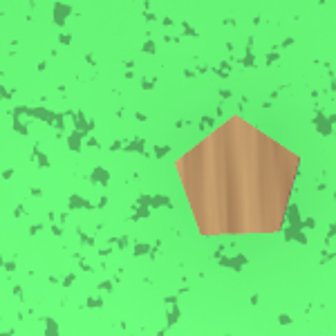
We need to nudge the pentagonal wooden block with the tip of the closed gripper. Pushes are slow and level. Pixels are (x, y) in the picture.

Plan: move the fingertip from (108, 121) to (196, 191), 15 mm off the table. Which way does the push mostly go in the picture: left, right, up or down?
right

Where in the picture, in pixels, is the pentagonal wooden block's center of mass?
(239, 181)

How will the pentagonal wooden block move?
It slides, and turns counterclockwise by about 20° (seen from above).
